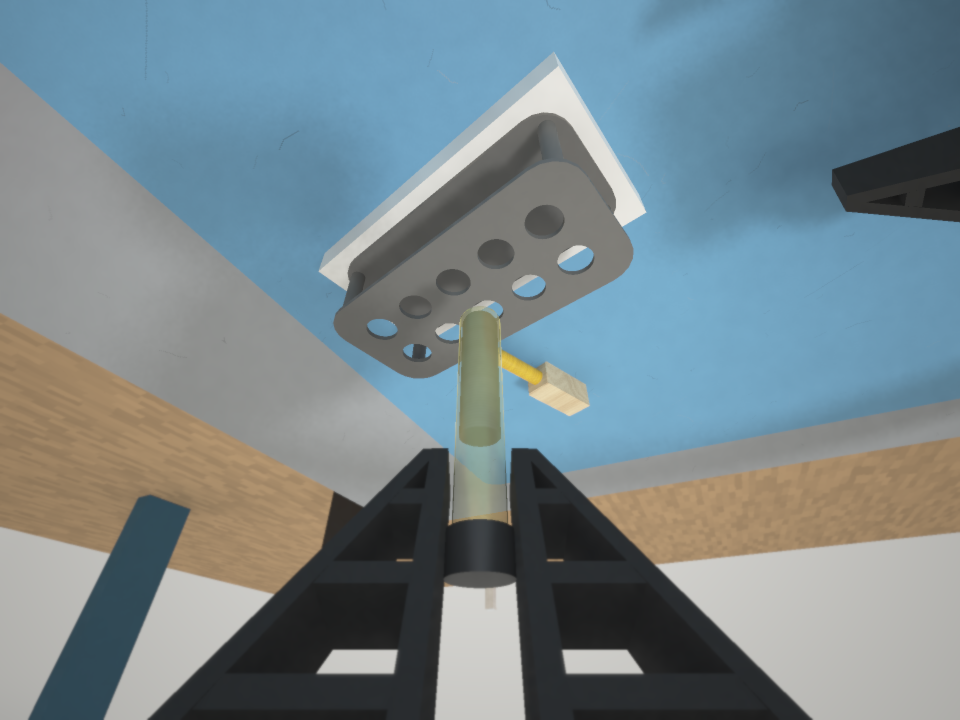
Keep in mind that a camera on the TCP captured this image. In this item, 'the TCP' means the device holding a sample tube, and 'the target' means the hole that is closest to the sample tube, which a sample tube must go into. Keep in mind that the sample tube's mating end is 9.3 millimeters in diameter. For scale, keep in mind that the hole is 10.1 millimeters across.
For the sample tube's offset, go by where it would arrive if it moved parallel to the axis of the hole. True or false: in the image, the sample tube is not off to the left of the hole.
False

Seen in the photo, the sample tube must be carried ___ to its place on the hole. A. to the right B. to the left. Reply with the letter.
A

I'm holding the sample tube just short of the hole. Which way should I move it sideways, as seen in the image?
Right.

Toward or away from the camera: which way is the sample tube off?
Toward the camera

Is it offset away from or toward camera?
Toward

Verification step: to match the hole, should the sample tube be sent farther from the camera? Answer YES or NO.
YES
